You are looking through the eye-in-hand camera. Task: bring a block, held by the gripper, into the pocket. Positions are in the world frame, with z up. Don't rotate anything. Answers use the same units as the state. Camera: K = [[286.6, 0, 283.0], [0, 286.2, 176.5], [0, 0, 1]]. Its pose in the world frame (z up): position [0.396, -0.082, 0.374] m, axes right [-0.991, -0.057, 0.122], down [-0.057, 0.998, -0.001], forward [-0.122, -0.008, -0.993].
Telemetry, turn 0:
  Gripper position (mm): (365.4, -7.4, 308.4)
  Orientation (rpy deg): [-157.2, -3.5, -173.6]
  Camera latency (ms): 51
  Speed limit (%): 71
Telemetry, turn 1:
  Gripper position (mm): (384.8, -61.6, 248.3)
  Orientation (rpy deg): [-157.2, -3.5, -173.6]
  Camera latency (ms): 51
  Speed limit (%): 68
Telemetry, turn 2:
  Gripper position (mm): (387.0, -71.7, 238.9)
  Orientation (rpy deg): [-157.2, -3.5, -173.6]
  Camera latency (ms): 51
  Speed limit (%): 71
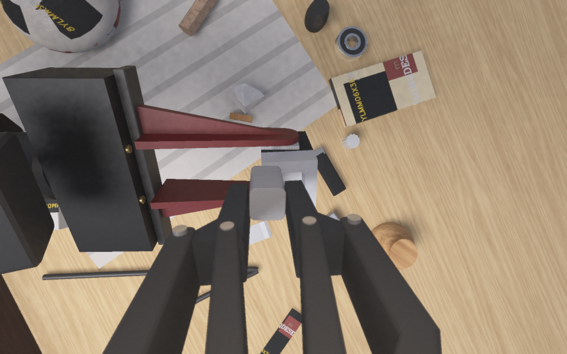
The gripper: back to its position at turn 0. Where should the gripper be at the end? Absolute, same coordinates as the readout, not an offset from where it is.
(365.4, -7.4, 308.4)
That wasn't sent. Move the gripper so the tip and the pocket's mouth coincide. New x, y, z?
(373.1, -69.0, 235.1)
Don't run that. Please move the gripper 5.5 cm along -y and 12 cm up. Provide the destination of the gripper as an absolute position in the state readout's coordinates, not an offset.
(387.0, -126.7, 358.9)
